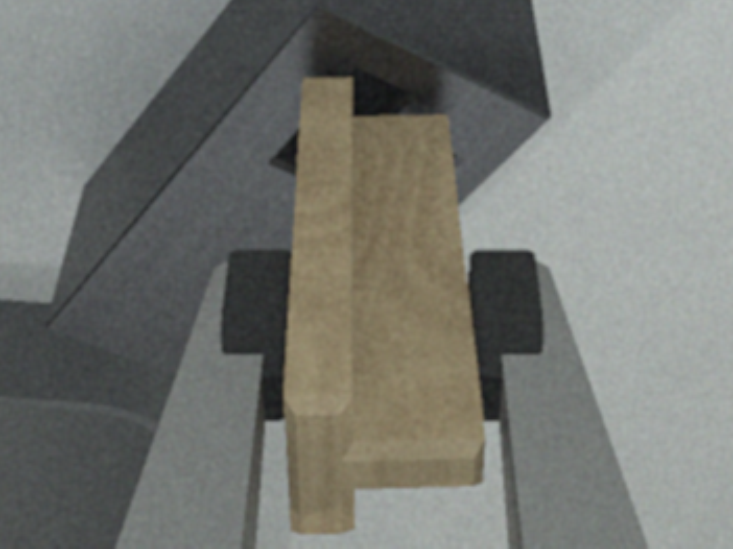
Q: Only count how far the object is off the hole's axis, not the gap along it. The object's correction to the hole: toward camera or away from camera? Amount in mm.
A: Away from camera, 6.1 mm.
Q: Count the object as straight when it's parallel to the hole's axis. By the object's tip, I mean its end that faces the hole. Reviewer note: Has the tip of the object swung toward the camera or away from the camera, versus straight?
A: The tip has swung 7° away from the camera.
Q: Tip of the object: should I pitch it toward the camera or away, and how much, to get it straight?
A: Toward, 7°
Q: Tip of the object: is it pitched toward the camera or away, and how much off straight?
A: Away, 7°
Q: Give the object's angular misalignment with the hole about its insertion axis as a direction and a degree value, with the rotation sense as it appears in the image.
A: anticlockwise 34 deg
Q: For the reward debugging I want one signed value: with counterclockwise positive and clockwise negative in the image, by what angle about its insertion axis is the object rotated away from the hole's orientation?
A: 34°
